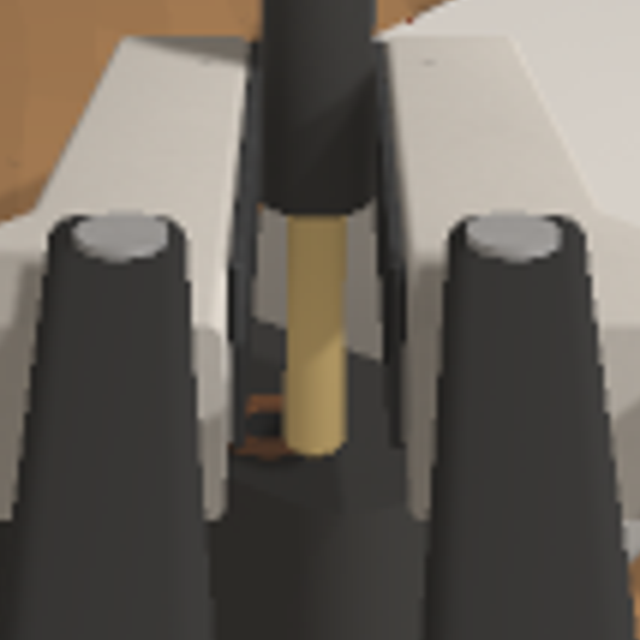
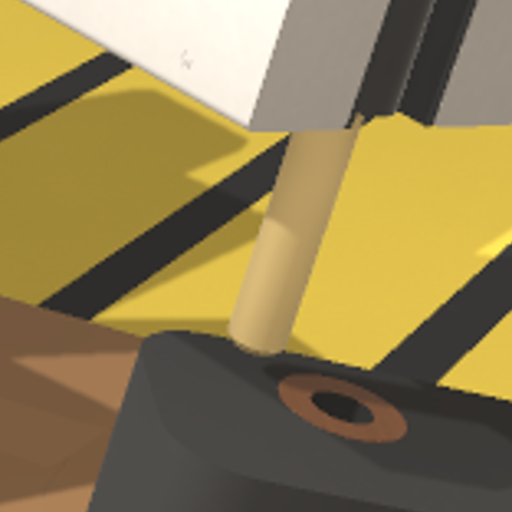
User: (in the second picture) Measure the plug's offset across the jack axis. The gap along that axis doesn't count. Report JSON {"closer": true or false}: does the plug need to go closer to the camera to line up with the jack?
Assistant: {"closer": true}
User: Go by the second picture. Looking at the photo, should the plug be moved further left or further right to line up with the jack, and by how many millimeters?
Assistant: Further right, 6.8 mm
